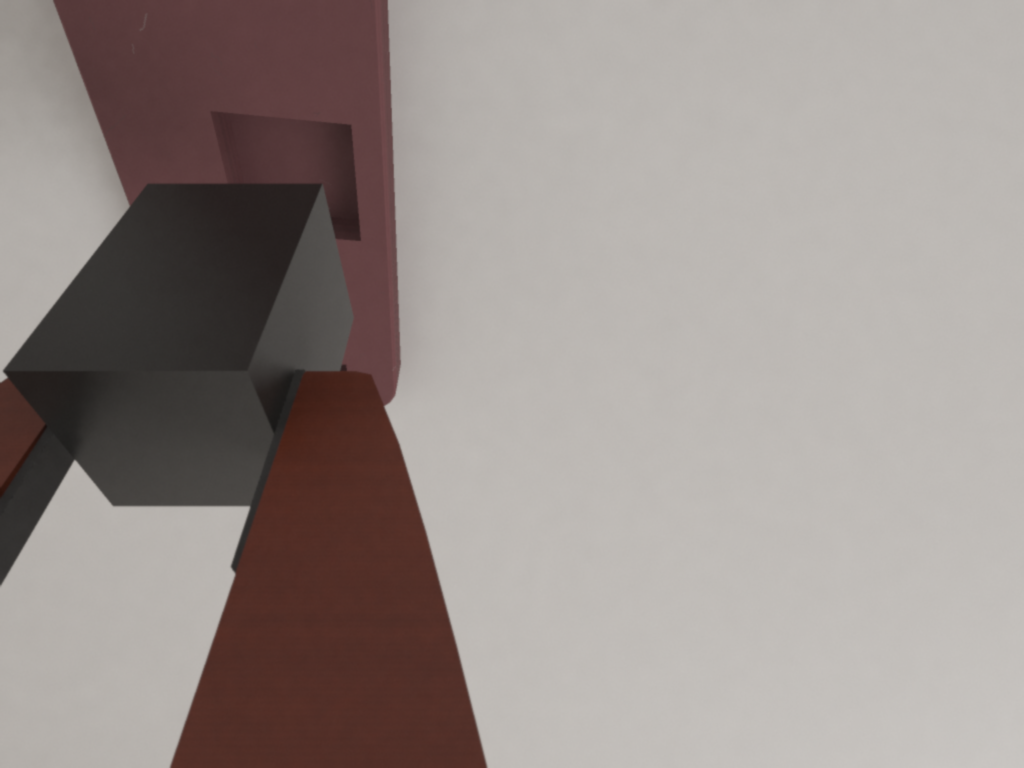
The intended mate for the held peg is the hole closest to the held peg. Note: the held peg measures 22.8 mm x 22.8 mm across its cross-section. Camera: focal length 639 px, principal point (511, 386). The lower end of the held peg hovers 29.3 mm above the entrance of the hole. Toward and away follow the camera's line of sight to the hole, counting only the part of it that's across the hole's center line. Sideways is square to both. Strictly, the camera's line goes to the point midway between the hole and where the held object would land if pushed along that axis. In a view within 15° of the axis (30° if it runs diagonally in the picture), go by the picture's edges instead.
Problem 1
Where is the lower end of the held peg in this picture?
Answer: (260, 256)
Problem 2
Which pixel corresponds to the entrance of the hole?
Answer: (291, 181)
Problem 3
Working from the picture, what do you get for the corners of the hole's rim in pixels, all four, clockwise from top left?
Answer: (210, 111), (351, 124), (361, 241), (239, 231)
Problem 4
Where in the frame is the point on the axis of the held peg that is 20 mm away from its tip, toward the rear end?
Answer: (215, 353)
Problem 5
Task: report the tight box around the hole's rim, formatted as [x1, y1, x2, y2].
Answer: [210, 111, 361, 241]
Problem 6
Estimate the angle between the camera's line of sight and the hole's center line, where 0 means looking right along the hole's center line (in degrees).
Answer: 33
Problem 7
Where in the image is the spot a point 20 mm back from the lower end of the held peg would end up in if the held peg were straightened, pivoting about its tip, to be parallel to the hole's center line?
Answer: (215, 353)
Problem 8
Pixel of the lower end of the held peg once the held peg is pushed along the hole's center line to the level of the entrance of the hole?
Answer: (305, 158)
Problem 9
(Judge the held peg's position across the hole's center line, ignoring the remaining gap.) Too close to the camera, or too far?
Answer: Too close.
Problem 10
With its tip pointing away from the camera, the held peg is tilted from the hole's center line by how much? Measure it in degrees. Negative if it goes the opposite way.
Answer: 0
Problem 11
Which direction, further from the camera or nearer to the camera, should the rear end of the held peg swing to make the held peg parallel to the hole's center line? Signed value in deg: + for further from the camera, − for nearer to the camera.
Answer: 0
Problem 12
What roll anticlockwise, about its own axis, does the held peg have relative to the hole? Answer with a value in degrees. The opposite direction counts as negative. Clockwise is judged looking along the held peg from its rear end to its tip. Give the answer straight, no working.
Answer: 6
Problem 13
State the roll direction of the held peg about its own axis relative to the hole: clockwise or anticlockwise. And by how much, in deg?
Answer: 6° anticlockwise
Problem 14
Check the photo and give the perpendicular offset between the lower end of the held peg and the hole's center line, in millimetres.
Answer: 5.6
